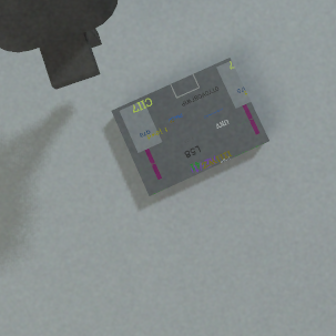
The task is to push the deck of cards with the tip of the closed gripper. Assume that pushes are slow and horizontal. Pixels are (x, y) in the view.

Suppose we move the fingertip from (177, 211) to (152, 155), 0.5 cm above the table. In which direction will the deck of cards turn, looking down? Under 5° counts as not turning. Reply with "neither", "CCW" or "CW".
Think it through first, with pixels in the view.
In the view, it goes mostly up.
The center of mass is at (190, 127).
The push's line passes left of the center of mass.
Pushing up, left of the center of mass, turns it clockwise.
Answer: CW
